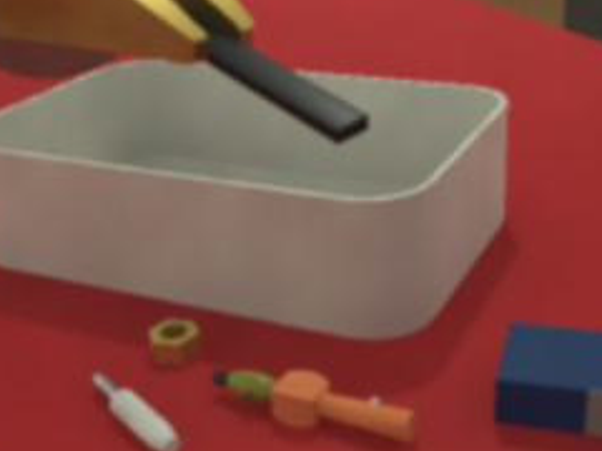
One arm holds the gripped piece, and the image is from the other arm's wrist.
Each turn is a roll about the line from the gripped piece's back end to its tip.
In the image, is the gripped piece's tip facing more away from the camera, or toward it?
Toward

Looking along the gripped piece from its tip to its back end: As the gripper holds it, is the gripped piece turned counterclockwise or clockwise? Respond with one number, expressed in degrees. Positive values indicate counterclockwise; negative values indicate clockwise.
10
